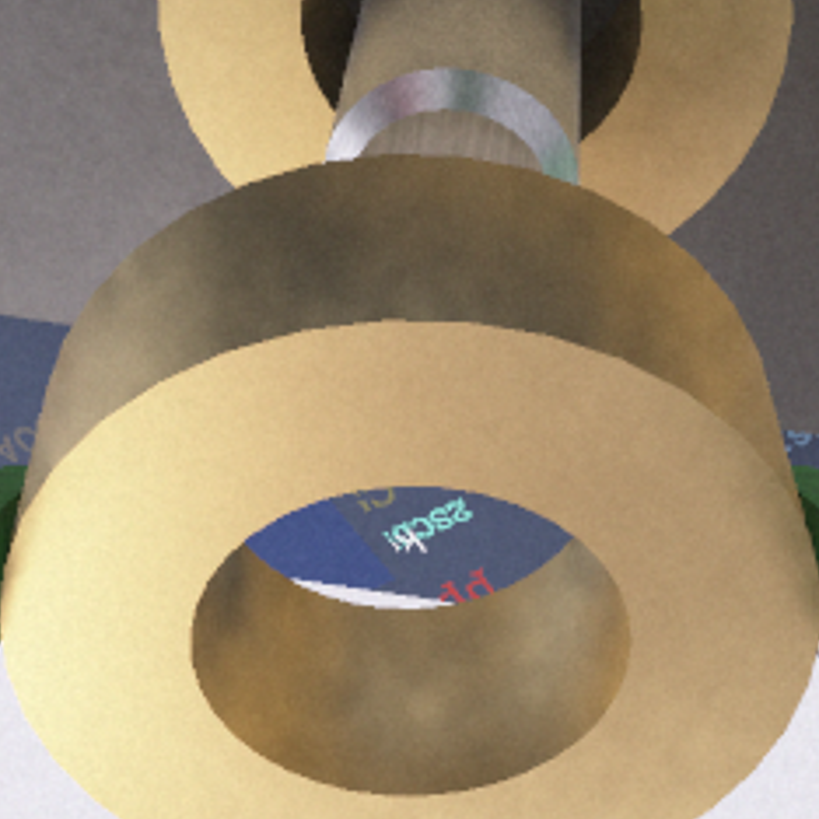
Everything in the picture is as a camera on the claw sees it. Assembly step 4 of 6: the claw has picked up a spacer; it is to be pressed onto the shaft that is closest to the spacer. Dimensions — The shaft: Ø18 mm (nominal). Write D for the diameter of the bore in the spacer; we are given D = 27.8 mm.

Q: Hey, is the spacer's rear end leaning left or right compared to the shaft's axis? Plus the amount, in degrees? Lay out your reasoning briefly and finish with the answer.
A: Leading end at (407,468)
10 mm back along its center line: (408,565)
If it were straight, that would be at (394,562)
The difference has a component of 14.3 px right
At about 15.02 px/mm, that's 14.3 / 15.02 = 1.0 mm
Its rear end leans asin(1.0 / 10) = 6° that way, so its leading end points left
So: right, 6 deg
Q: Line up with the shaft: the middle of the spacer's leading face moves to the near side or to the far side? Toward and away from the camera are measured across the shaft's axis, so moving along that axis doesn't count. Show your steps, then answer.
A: Leading end at (407,468), shaft at (448,199)
Gap along the axis ≈ 9.1 mm
Pushed straight on, it lands at (417,392)
Its miss has a component of 194.6 px to the far side
Scale that way ≈ 11.57 px/mm
Offset = 194.6 / 11.57 = 16.8 mm
So: near side
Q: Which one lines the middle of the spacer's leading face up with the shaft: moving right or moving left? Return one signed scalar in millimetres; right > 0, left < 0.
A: 0.4
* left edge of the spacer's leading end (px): (42,443)
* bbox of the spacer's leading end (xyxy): [45, 152, 770, 714]
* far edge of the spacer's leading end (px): (375,713)
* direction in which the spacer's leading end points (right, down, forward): [0.00, -0.62, 0.78]
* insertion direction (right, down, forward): [0.09, -0.60, 0.79]
